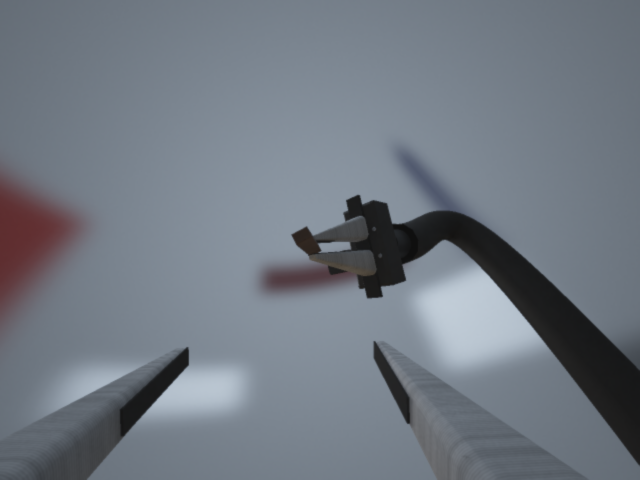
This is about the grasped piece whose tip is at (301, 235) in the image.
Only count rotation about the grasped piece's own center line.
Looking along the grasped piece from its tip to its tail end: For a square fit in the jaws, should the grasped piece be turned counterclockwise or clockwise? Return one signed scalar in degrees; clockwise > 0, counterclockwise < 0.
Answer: 17
